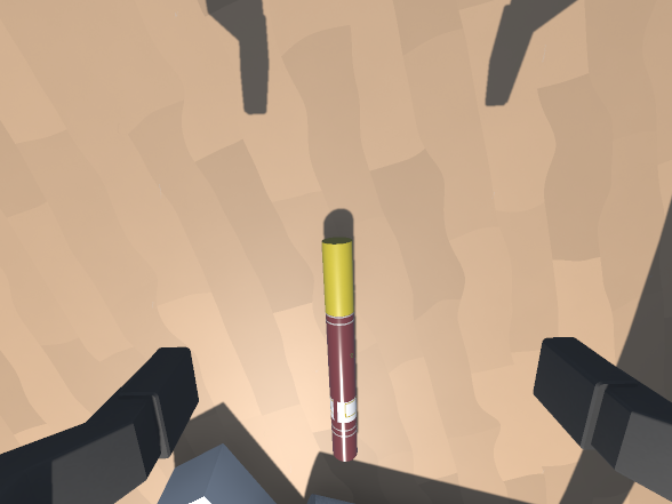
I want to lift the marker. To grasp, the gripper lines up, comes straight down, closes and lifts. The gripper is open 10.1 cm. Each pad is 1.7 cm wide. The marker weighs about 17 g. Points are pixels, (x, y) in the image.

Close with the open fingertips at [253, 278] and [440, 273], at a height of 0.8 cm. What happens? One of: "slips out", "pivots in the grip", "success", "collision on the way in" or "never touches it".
success
